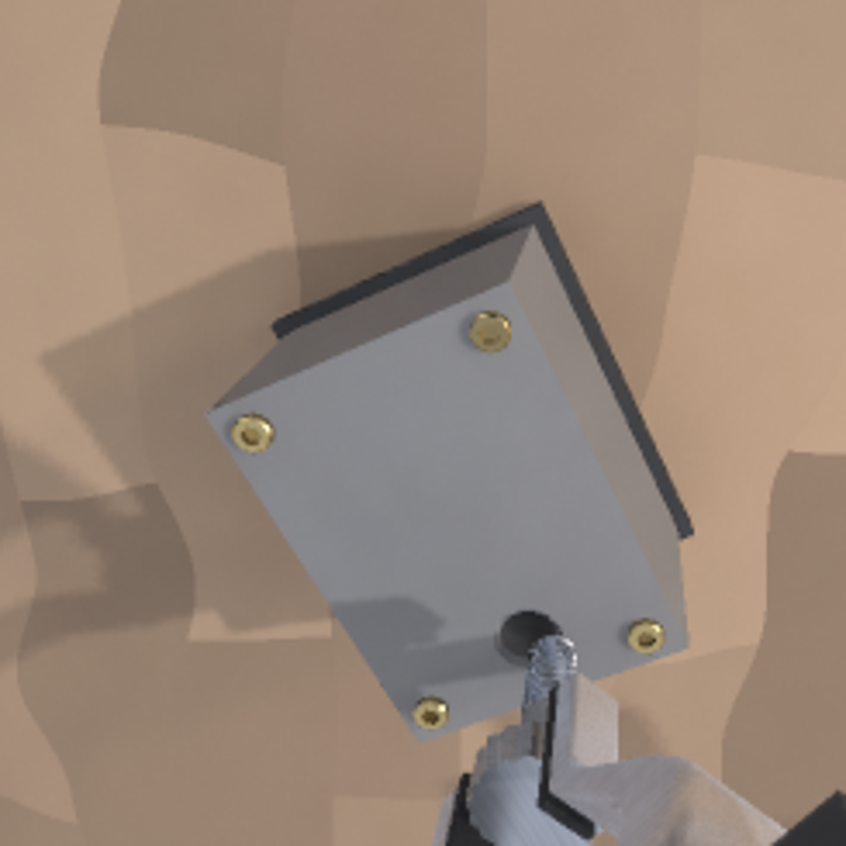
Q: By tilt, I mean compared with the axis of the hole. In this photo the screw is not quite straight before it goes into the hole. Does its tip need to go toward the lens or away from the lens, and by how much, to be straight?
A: Away from the lens, 3°

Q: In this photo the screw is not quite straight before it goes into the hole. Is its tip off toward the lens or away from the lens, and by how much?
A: Toward the lens, 3°

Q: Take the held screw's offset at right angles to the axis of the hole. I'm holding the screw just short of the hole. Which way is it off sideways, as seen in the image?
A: Right.

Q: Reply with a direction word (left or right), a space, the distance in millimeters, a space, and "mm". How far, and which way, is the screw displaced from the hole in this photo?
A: right 4.5 mm

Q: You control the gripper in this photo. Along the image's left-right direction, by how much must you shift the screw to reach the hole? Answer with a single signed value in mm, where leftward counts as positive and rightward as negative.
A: +4.5 mm
